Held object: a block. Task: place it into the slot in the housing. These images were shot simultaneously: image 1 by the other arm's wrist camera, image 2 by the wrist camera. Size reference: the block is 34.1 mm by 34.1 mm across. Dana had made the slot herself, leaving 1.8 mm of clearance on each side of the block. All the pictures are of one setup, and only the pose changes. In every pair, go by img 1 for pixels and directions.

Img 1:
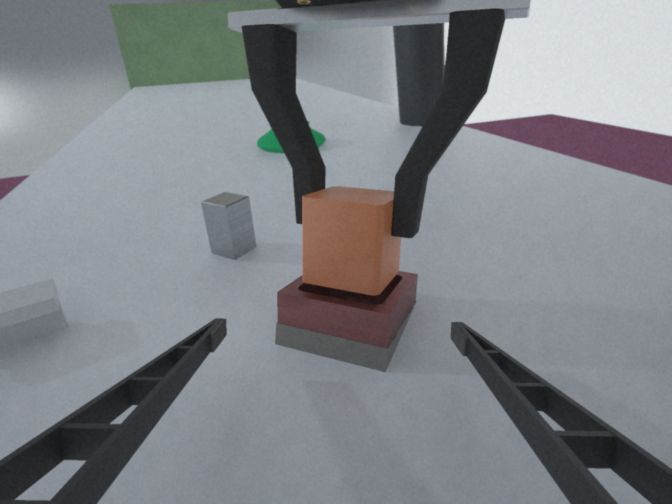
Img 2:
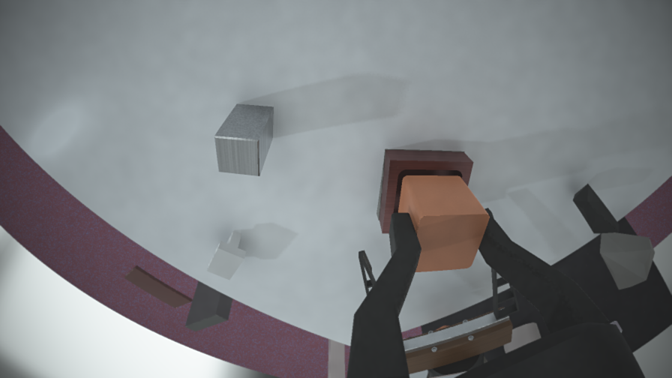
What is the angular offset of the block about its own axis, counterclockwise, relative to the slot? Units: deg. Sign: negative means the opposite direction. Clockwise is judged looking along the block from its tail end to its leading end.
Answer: 0

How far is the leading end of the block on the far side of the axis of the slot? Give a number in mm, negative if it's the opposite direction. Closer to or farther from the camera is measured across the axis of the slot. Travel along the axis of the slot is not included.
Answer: 0.0

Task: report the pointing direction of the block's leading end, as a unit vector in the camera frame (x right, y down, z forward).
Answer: [-0.03, 0.95, 0.30]

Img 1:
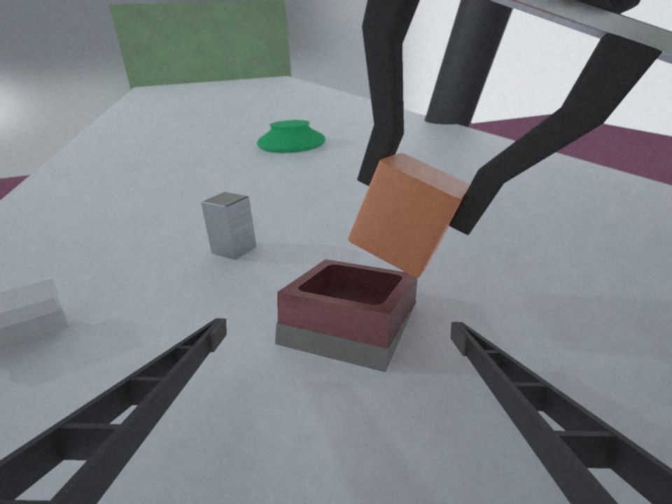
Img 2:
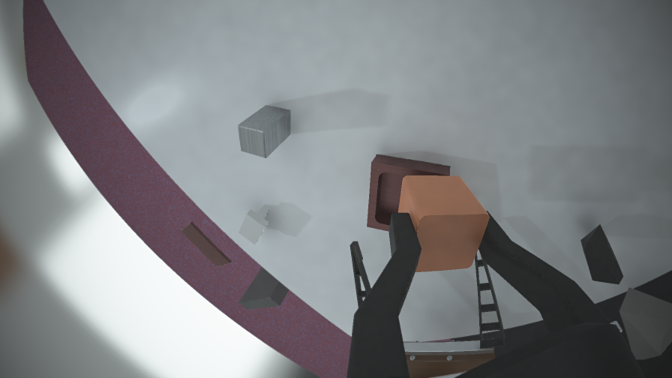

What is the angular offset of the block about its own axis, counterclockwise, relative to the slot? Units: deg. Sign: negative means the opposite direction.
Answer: 0

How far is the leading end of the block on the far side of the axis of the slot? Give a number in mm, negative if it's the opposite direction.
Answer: +7.2

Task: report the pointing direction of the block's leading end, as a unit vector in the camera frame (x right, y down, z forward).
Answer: [-0.34, 0.83, 0.44]

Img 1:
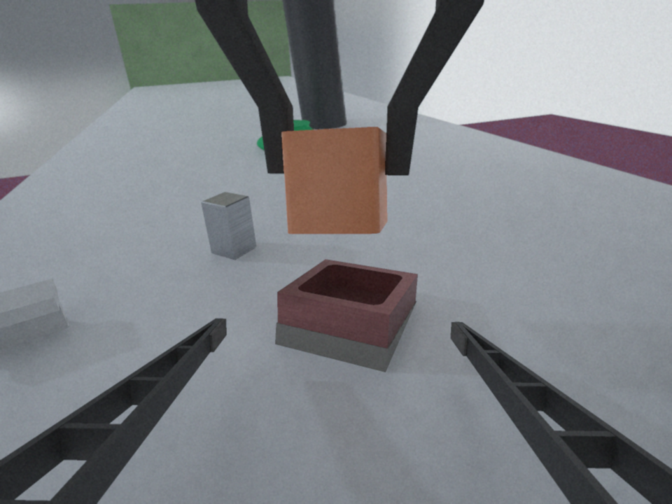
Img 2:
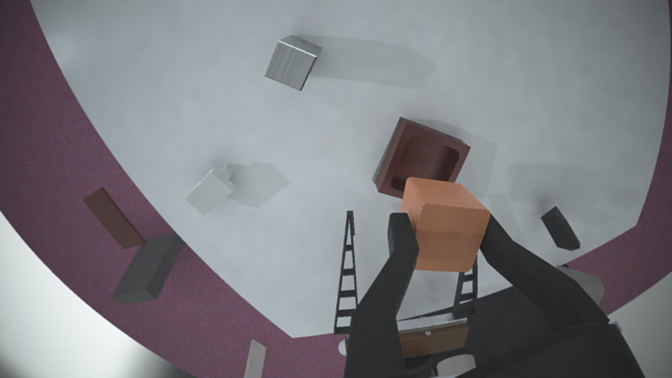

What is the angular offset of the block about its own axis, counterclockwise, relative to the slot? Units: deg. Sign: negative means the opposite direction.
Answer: +11

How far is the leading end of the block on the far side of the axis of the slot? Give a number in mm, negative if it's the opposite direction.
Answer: -12.2

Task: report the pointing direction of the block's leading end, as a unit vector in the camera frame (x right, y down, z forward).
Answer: [0.04, 0.98, 0.20]
